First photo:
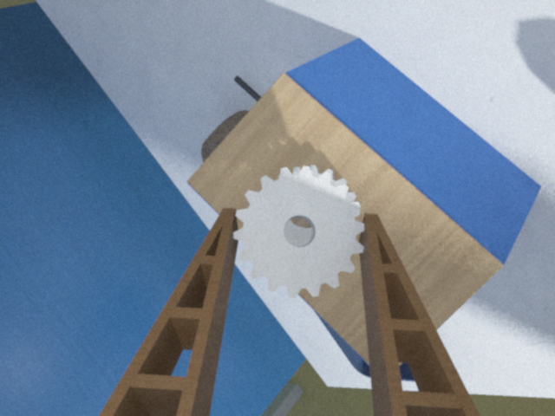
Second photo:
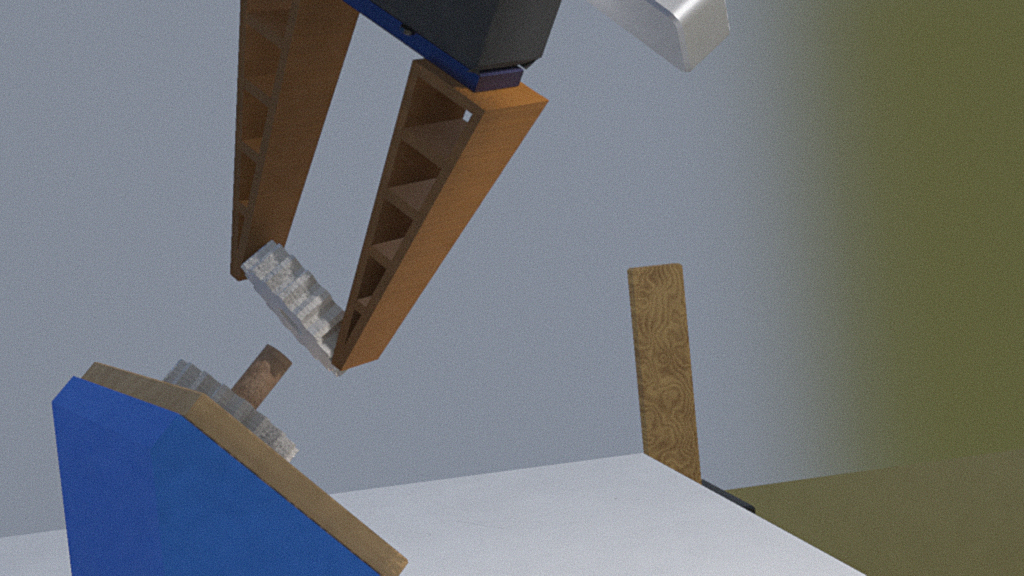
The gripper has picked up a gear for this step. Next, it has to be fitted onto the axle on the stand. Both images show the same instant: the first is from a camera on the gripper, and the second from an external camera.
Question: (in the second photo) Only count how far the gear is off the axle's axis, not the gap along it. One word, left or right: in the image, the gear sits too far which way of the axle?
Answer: left
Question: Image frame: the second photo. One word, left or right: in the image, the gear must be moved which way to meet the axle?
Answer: right
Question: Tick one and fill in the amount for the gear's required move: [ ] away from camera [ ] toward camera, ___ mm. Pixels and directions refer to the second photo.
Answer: Away from camera, 6.3 mm
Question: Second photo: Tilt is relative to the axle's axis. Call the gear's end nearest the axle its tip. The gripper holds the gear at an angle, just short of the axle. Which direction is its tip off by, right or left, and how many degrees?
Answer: Left, 11 degrees
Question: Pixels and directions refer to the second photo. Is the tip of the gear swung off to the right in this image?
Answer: No.
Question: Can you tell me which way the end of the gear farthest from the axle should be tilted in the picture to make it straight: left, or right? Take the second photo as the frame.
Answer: Left
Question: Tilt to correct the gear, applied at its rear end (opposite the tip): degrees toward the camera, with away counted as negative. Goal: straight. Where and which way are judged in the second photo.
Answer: -4°
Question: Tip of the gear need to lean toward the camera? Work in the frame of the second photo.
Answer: Yes
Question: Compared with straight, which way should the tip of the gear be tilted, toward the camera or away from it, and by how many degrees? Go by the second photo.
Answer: Toward the camera, 4°
